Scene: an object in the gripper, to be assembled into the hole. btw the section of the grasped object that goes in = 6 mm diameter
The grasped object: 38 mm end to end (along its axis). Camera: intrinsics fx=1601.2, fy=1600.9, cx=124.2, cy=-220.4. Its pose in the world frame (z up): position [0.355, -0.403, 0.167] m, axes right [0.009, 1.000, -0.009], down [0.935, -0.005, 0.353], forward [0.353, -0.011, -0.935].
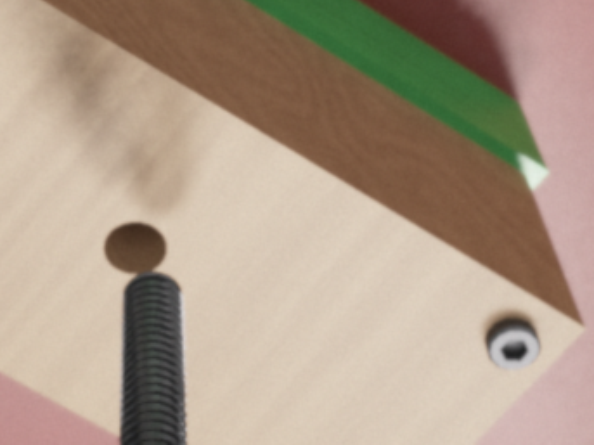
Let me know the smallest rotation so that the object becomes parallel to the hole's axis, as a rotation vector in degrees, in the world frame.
[0, 1, 0]

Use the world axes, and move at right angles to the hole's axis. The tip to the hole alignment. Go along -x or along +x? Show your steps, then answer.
Move right ≈ -1.7 mm, along [0.00, 1.00, 0.00]
Move farther from the camera ≈ 1.6 mm, along [1.00, 0.00, 0.00]
x: -1.7 × 0.0 + 1.6 × 1.0 = 1.6 mm
So: +x

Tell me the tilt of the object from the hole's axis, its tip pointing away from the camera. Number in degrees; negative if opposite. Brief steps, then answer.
If it were straight, the object would be seen about 39° from end-on
It's seen about 38° from end-on
Its rear end leans 39 - 38 = 1° closer to the camera, so its tip points farther from the camera
So: +1

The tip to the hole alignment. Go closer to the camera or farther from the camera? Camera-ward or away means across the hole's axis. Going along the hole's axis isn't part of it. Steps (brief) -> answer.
Tip at x=152, y=294, hole at x=135, y=248
Gap along the axis ≈ 9.3 mm
Pushed straight in, it lands at x=152, y=234
Its miss has a component of 13.4 px closer to the camera
Scale that way ≈ 8.18 px/mm
Offset = 13.4 / 8.18 = 1.6 mm
So: Farther

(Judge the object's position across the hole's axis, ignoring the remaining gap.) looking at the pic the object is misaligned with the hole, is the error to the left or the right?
to the right

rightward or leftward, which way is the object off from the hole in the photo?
rightward

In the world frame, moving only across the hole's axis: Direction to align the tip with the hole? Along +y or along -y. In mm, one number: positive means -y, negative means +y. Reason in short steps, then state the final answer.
Move right ≈ -1.7 mm, along [0.00, 1.00, 0.00]
Move farther from the camera ≈ 1.6 mm, along [1.00, 0.00, 0.00]
y: -1.7 × 1.0 + 1.6 × 0.0 = -1.7 mm
So: +1.7

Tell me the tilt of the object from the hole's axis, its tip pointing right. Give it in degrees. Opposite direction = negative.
0
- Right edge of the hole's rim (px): x=167, y=248
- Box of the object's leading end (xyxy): [122, 269, 182, 319]
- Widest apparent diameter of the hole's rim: 64 px
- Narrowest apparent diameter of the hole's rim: 53 px
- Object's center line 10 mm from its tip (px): x=153, y=365
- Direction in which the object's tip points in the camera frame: [0.02, -0.34, 0.94]
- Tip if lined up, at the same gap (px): x=135, y=308
